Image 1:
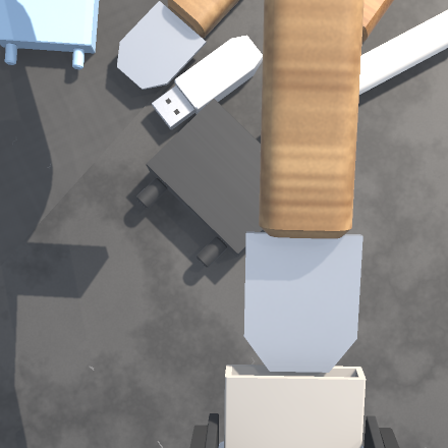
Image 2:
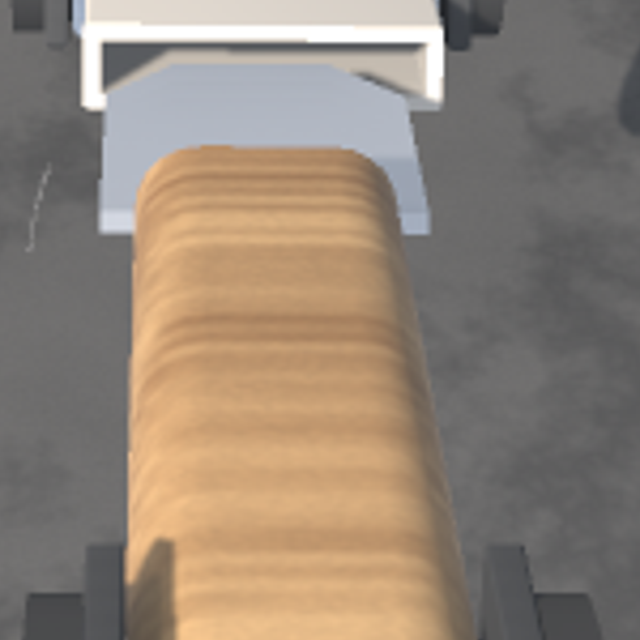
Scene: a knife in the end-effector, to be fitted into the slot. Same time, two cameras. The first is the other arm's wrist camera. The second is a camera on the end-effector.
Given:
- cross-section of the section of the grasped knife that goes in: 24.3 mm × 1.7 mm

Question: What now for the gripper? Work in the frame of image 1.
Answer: It's lined up and straight, so push it straight in.

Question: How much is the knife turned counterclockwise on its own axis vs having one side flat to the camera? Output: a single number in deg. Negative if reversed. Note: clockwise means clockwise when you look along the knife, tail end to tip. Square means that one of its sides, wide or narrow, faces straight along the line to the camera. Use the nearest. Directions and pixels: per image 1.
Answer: 4
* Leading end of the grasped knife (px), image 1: (299, 371)
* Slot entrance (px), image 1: (294, 371)
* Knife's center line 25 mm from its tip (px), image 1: (303, 259)
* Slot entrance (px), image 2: (263, 68)
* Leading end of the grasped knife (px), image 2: (252, 69)
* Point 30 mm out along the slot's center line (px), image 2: (278, 218)
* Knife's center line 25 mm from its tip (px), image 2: (262, 191)
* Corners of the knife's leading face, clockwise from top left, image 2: (175, 63), (330, 65), (329, 74), (175, 73)
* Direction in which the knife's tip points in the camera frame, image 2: [-0.06, -0.30, 0.95]
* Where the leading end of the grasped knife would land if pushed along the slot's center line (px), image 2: (252, 68)
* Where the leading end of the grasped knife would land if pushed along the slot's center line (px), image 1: (299, 371)

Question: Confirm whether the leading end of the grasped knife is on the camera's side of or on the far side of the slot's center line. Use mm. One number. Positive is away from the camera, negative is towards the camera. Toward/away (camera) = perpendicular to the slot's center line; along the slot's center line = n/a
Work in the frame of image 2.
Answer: -0.1
